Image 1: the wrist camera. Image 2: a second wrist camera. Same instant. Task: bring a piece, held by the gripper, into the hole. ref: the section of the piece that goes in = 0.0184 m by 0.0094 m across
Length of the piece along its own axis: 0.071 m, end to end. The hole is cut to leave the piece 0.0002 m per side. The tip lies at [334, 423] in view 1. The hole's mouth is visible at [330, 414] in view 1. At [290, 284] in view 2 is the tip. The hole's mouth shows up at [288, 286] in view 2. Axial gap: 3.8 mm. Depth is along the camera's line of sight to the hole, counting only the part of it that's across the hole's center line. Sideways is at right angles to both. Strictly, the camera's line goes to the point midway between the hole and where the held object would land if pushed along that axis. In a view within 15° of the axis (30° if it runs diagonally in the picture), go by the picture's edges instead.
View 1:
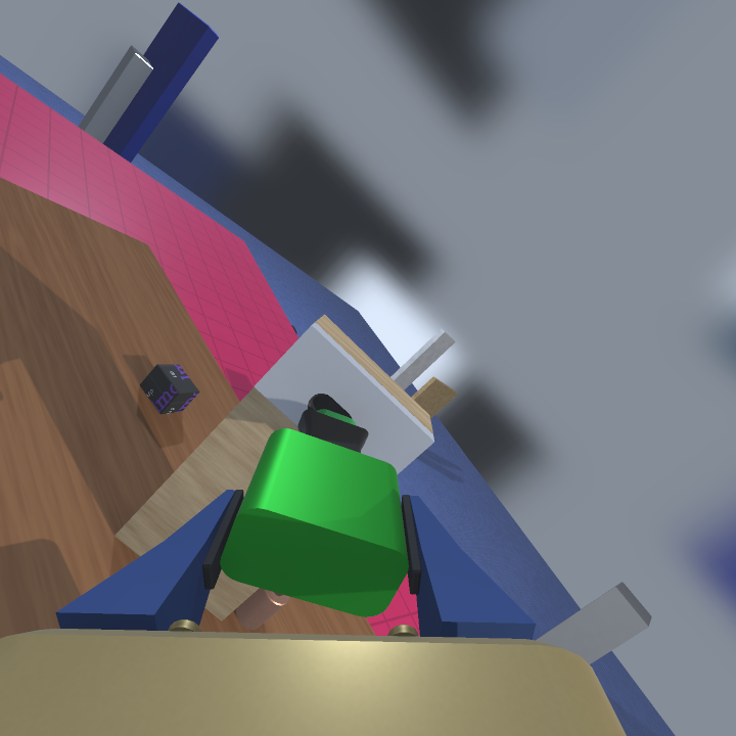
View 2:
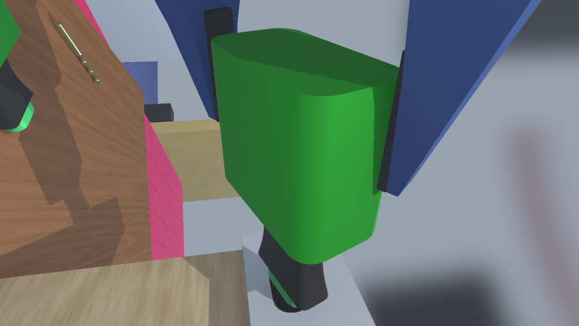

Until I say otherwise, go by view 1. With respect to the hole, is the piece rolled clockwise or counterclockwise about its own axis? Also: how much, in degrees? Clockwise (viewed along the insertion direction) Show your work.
Across its tip, its midline runs from [313, 415] to [354, 430]
Matched to the hole, that would run from [317, 409] to [350, 436]
So it's rolled about 22° counterclockwise
Answer: 22 deg counterclockwise
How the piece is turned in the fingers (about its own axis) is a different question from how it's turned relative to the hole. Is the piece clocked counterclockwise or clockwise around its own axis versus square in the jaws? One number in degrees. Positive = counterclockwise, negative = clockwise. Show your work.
Across its tip, its midline runs from [313, 415] to [354, 430]
Square in the fingers, that would run from [312, 422] to [356, 423]
So it's rolled about 20° clockwise
Answer: -20
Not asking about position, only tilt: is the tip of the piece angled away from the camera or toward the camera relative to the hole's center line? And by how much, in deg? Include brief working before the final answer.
Tip at [334, 423]
50 mm back along its center line: [323, 506]
If it were straight, that would be at [307, 491]
The difference has a component of 9.2 px away from the camera
At about 3.09 px/mm, that's 9.2 / 3.09 = 3.0 mm
Its rear end leans asin(3.0 / 50) = 3° that way, so its tip points toward the camera
Answer: 3 deg toward
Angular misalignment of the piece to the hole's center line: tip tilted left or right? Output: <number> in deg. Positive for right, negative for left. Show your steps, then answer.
Tip at [334, 423]
50 mm back along its center line: [323, 506]
If it were straight, that would be at [307, 491]
The difference has a component of 19.7 px right
At about 3.53 px/mm, that's 19.7 / 3.53 = 5.6 mm
Its rear end leans asin(5.6 / 50) = 6° that way, so its tip points left
Answer: -6
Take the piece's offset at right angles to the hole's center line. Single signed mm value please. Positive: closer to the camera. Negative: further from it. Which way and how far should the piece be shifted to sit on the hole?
1.0
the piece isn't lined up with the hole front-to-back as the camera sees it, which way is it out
back, away from the camera
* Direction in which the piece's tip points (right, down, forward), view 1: [-0.01, -0.35, 0.94]
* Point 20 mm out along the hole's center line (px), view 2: [288, 236]
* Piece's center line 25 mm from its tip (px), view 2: [292, 225]
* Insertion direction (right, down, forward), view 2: [0.00, 0.90, 0.44]
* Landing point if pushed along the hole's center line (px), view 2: [290, 293]
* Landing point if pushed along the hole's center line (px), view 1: [335, 419]
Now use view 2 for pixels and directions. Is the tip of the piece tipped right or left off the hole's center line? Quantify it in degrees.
1 deg left
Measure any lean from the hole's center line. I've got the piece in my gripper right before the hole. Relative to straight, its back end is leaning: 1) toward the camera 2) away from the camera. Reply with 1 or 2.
1
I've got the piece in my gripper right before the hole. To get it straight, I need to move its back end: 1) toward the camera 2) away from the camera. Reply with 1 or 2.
2
